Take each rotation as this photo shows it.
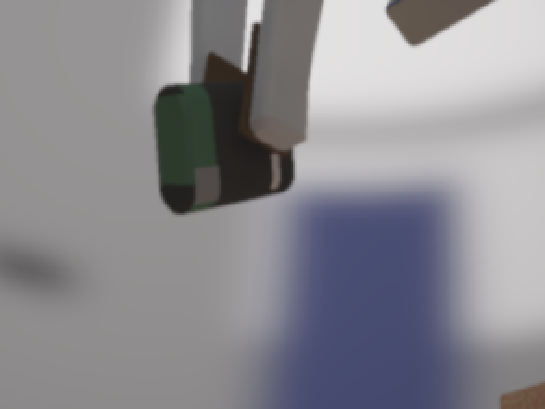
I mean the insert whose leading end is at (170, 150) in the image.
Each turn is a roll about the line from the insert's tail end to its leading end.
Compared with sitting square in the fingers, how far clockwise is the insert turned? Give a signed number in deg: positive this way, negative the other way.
16.7

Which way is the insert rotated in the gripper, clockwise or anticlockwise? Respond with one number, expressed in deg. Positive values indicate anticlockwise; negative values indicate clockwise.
-16.7
